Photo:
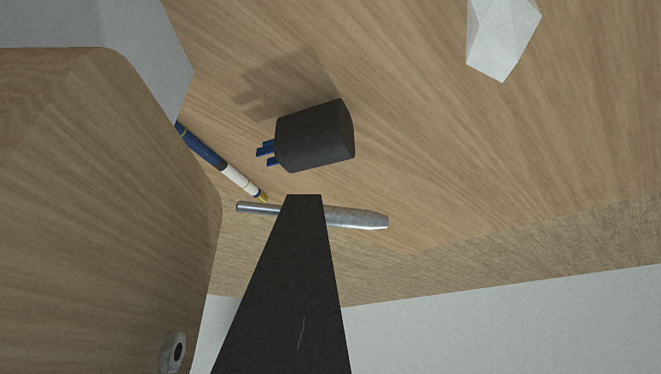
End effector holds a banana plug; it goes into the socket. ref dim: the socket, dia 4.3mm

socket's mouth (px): (178, 351)
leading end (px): (236, 206)
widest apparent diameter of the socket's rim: 20 px
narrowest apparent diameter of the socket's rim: 7 px
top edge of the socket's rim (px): (179, 342)
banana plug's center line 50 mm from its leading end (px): (372, 220)
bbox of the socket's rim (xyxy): [173, 342, 182, 361]
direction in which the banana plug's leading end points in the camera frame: [-0.97, -0.13, -0.21]
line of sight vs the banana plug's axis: 86 degrees
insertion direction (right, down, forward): [-1.00, 0.01, 0.01]
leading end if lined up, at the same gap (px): (209, 351)
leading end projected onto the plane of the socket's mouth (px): (212, 206)
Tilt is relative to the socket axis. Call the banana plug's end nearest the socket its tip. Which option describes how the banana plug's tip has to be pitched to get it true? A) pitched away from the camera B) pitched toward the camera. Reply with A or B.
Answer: A
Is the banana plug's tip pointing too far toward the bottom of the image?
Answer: No
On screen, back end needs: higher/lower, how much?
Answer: Higher, 4°
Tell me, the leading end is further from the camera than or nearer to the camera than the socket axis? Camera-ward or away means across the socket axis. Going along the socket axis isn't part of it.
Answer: further
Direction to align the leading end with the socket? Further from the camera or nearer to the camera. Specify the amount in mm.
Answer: nearer, 10 mm
